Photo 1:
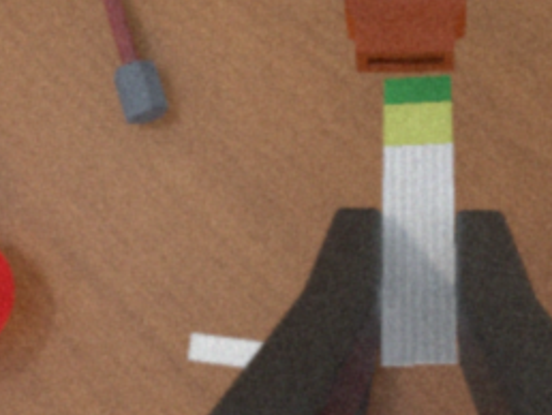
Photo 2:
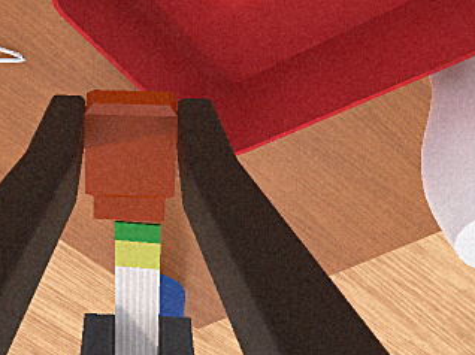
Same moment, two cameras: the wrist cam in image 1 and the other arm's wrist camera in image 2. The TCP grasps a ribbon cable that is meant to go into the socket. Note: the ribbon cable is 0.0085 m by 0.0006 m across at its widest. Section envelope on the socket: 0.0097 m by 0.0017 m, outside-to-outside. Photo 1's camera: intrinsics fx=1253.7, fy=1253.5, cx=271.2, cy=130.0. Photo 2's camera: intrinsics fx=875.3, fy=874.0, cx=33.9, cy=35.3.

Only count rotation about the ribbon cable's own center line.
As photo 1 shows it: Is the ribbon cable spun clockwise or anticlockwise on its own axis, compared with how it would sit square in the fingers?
anticlockwise
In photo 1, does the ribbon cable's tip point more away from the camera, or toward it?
away
